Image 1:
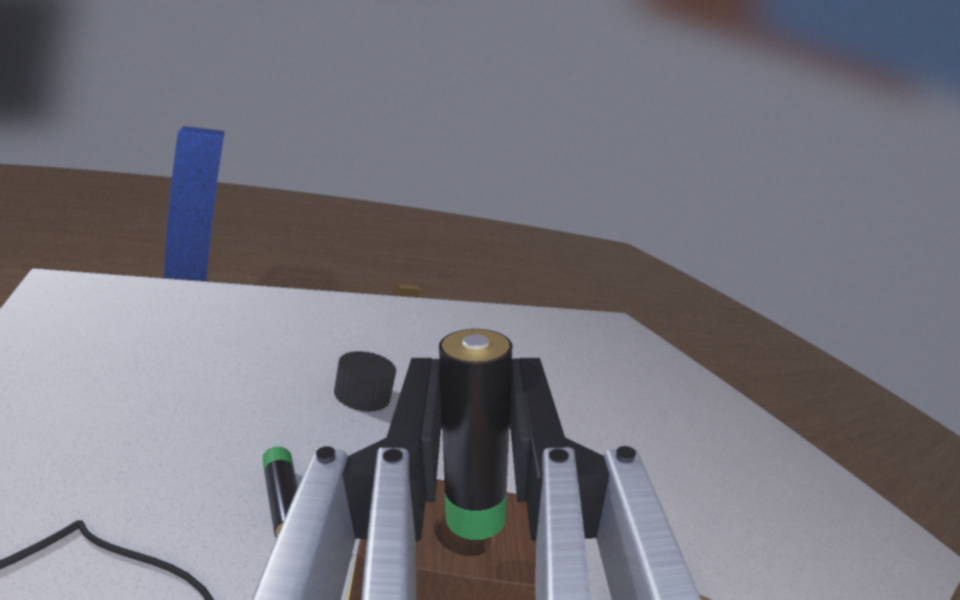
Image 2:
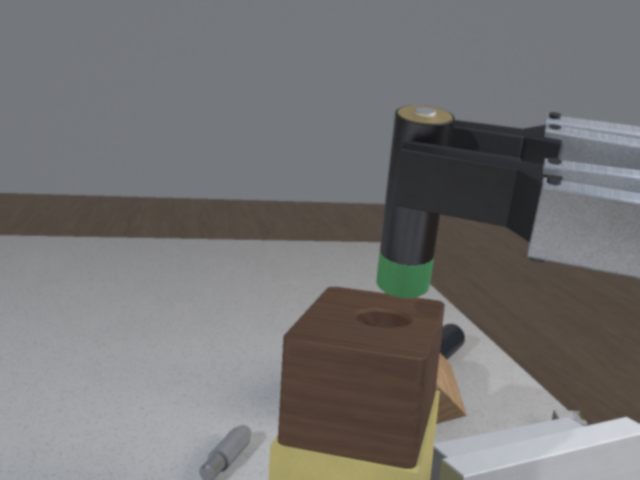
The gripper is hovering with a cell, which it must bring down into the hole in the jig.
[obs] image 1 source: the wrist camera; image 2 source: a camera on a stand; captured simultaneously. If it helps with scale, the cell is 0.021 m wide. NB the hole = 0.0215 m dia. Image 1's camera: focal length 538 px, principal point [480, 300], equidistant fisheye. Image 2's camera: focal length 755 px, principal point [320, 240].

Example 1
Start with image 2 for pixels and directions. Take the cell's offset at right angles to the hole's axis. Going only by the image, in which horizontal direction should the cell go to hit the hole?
Leftward
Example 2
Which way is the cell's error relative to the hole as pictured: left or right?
Right
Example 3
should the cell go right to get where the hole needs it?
no
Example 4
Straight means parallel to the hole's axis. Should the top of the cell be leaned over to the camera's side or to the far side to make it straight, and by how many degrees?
To the far side, 15 degrees.
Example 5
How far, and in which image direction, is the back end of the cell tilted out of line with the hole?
2° to the right
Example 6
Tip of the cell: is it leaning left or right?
Left.
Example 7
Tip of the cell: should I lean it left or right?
Right.
